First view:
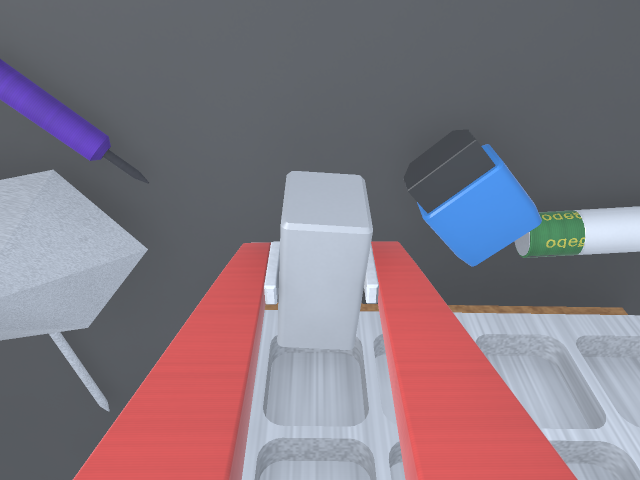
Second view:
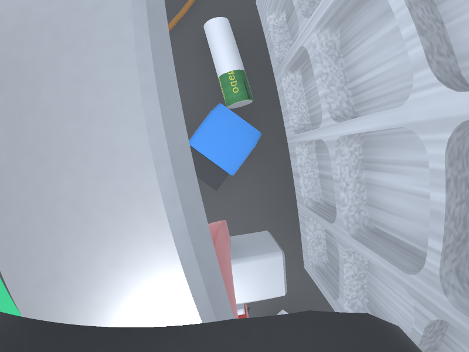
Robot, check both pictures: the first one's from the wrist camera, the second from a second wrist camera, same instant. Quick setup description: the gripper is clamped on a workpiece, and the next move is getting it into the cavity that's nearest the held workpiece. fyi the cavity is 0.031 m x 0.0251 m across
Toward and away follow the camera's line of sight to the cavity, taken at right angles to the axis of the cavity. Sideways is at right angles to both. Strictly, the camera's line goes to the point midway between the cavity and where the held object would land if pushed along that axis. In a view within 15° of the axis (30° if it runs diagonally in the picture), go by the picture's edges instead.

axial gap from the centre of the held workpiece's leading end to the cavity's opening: 15 mm

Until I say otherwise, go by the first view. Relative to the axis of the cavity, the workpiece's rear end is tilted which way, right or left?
right

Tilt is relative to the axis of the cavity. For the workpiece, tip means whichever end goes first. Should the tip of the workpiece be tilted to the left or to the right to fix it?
The tip should be tilted to the right.
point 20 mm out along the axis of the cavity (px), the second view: [267, 268]
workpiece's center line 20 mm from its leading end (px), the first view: [321, 249]
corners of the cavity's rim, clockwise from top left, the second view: [304, 212], [338, 238], [339, 305], [309, 266]
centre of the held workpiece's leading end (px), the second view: [277, 260]
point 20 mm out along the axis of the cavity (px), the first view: [317, 314]
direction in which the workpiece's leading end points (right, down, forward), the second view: [0.99, -0.14, 0.08]

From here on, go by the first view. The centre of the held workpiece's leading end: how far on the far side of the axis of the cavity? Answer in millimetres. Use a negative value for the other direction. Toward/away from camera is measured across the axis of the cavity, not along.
5

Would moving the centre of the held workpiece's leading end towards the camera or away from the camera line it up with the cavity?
towards
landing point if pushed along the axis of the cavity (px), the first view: [314, 358]
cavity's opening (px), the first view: [316, 373]

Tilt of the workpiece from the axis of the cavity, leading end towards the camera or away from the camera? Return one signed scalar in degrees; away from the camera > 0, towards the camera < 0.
2
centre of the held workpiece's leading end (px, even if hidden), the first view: [315, 315]
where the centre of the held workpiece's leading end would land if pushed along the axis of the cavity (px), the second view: [316, 251]
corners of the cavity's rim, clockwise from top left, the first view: [271, 330], [360, 332], [370, 426], [260, 425]
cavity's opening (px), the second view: [320, 255]
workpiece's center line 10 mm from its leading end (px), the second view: [251, 265]

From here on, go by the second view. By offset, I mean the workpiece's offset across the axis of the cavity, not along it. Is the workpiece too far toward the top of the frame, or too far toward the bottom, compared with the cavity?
Too far toward the top

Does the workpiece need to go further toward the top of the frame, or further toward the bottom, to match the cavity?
Further toward the bottom
